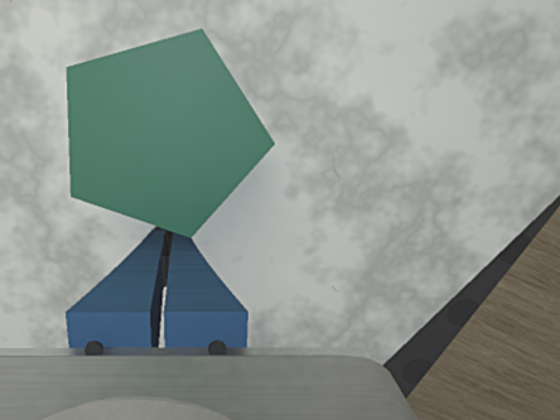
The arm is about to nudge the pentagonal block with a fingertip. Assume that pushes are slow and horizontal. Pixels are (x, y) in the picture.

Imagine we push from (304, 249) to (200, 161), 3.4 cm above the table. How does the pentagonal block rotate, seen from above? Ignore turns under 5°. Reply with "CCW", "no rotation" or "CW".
no rotation
